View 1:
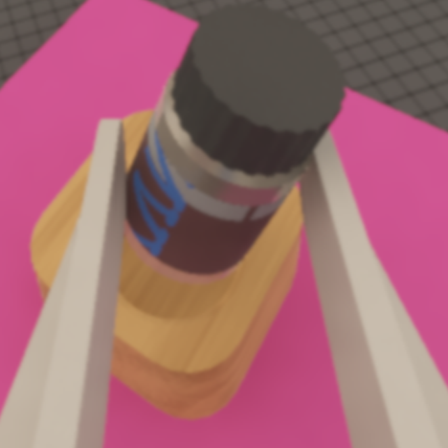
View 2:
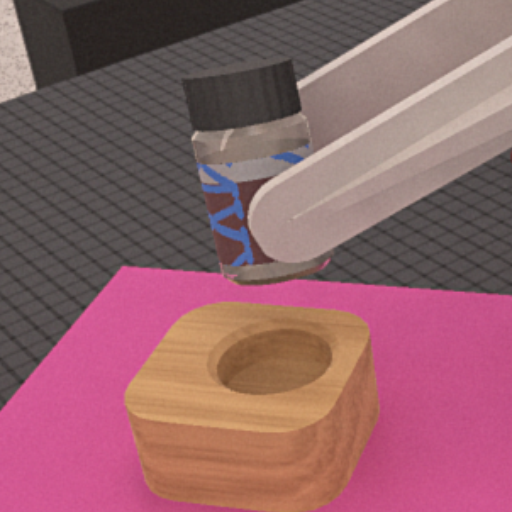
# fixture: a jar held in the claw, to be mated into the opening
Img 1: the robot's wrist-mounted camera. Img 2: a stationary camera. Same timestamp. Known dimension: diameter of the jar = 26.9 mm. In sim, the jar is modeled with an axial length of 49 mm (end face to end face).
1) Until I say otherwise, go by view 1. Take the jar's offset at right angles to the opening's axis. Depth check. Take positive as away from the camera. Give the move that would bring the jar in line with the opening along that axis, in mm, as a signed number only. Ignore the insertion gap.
+5

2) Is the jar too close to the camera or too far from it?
Too close

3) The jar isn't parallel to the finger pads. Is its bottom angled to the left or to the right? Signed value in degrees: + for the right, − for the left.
-17.6

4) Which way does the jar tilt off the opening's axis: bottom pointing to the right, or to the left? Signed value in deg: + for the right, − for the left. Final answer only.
-17.6

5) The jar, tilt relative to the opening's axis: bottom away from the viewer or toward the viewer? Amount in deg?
0.7 degrees away

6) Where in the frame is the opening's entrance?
(171, 248)

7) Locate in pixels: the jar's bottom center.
(182, 219)

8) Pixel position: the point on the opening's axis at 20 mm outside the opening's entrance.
(168, 198)

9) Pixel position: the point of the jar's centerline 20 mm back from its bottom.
(213, 163)

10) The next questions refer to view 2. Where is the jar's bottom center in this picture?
(279, 271)

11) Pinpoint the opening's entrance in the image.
(273, 354)

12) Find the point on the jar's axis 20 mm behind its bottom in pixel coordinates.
(262, 190)

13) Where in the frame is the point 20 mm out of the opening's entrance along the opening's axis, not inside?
(260, 286)

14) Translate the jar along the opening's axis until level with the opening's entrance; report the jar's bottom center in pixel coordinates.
(292, 344)

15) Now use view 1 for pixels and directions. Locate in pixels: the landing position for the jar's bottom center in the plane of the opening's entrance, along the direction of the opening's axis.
(184, 272)
